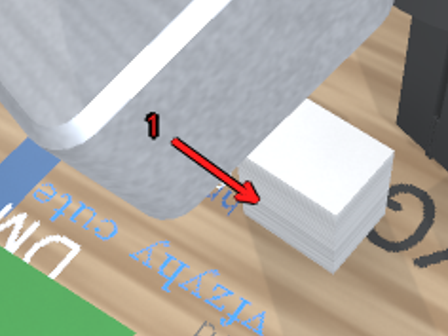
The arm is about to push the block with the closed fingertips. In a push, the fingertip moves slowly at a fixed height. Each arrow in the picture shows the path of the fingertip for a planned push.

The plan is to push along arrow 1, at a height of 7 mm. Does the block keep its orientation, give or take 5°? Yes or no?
No
